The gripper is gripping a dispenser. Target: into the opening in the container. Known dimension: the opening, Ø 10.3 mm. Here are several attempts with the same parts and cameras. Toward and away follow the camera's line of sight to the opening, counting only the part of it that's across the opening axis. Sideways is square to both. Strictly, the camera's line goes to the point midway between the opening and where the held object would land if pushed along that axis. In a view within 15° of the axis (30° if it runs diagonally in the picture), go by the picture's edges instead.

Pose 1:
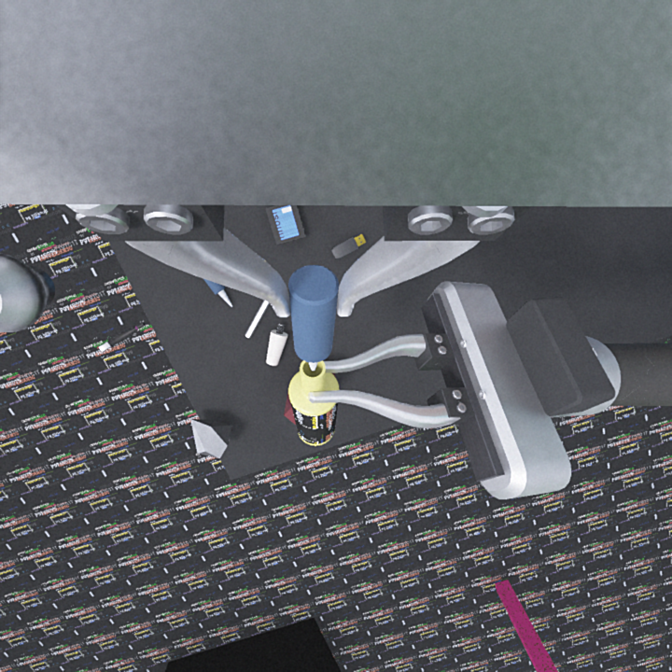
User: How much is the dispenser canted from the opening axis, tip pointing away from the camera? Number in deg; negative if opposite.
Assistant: 1.4
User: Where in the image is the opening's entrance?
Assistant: (312, 368)
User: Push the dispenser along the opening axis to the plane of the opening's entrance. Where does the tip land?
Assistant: (313, 370)
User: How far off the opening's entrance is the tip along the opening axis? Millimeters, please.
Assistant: 1.9 mm

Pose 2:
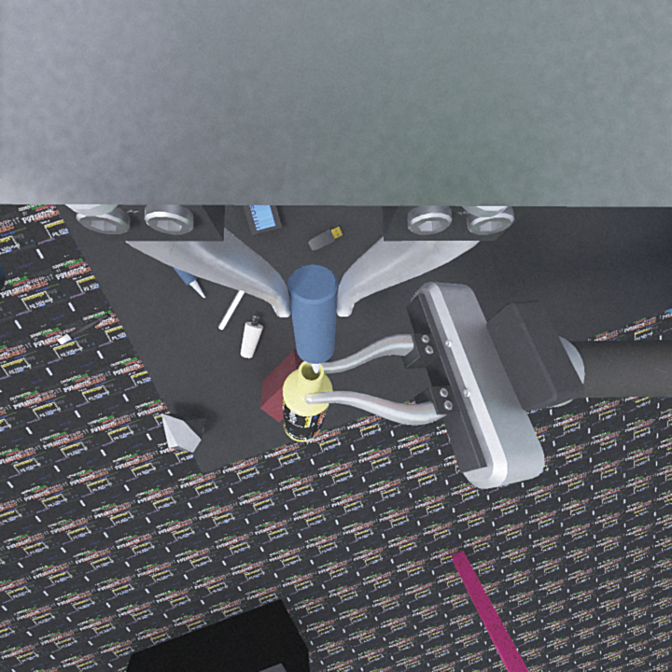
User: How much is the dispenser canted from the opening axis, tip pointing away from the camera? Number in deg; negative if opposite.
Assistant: -1.3
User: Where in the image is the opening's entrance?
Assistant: (311, 371)
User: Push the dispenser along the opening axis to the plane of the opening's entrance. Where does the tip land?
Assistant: (315, 375)
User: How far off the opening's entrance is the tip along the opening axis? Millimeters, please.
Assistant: 5.4 mm

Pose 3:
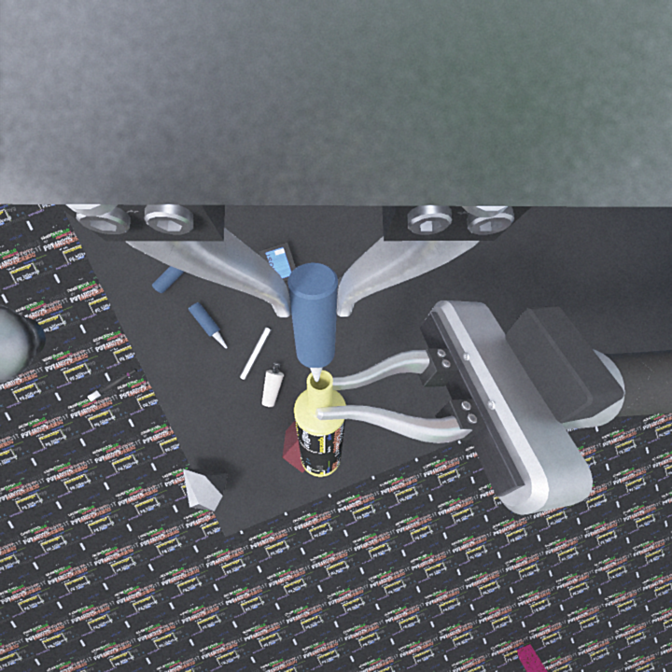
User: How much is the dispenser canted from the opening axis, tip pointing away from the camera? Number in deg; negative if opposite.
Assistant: 3.5
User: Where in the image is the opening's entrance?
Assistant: (320, 381)
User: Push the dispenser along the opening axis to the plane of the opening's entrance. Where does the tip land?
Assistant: (316, 381)
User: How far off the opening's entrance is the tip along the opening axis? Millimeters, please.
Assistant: 2.1 mm

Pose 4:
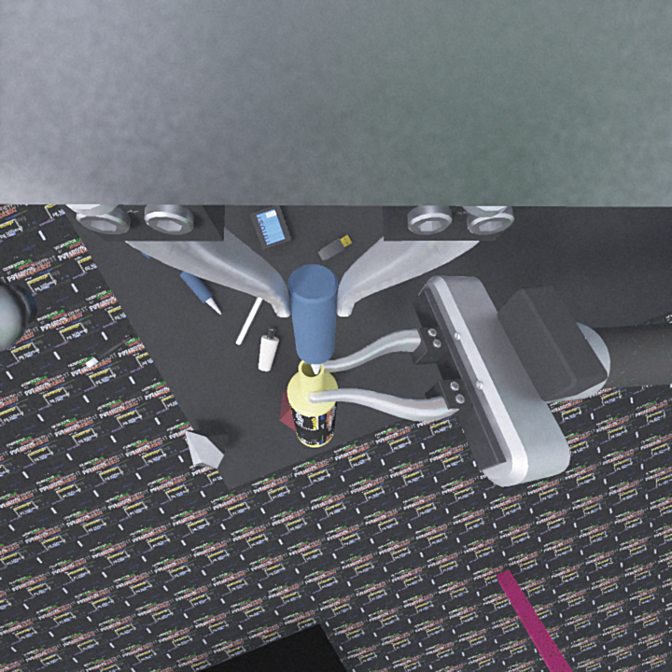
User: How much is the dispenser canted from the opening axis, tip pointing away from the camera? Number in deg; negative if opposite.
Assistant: 0.0
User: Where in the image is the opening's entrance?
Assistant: (311, 368)
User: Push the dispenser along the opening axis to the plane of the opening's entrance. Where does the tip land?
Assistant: (316, 373)
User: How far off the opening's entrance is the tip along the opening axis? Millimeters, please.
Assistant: 1.6 mm

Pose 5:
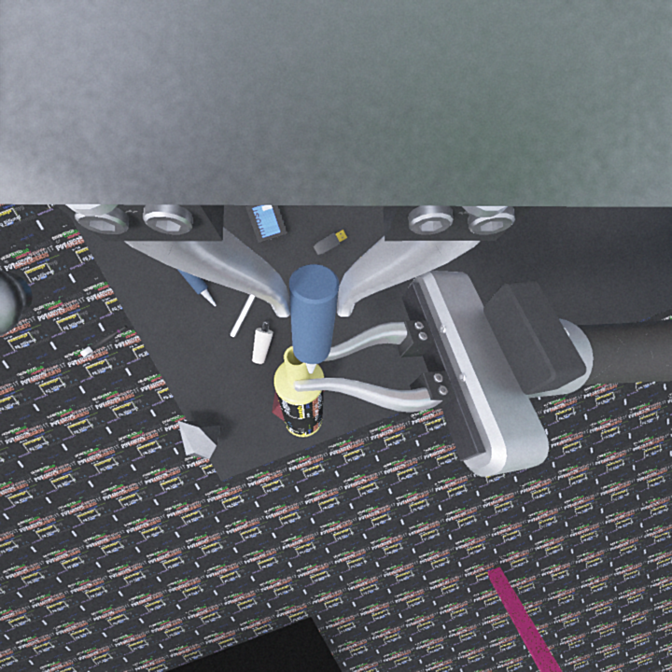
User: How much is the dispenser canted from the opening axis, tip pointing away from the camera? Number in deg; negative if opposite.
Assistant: 0.0
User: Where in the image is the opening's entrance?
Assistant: (296, 356)
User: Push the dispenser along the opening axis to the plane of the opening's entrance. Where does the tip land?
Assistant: (310, 373)
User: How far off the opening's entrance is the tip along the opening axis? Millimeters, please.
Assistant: 2.5 mm

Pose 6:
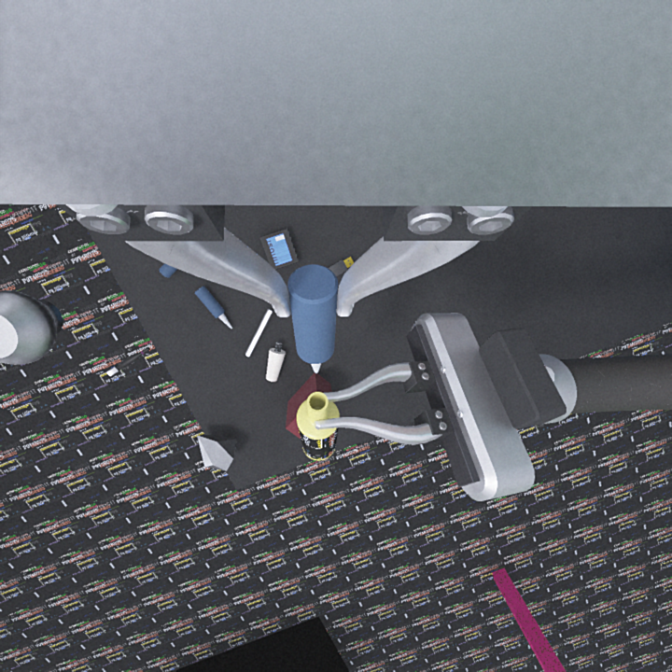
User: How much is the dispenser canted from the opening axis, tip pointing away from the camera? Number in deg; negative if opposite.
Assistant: 0.0
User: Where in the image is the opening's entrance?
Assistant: (317, 401)
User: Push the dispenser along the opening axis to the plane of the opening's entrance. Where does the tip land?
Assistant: (317, 401)
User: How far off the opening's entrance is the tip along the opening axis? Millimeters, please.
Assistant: 45.2 mm

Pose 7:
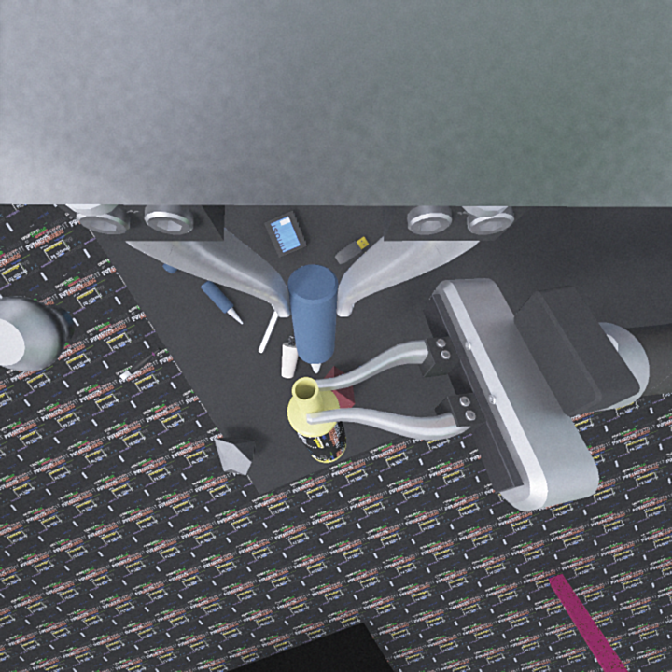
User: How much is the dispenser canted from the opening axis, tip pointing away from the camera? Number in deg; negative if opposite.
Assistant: 2.3
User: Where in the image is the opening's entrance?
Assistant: (305, 389)
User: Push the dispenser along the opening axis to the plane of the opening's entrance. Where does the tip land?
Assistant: (316, 371)
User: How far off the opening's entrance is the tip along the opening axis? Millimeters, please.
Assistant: 0.3 mm

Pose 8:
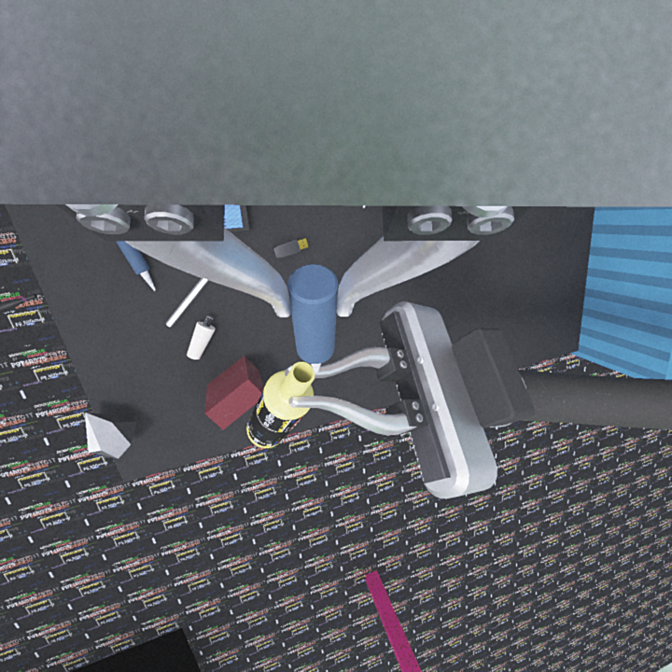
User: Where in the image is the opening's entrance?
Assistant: (302, 373)
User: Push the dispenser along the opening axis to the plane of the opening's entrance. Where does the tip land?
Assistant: (312, 376)
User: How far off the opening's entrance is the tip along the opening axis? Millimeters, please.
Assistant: 7.2 mm
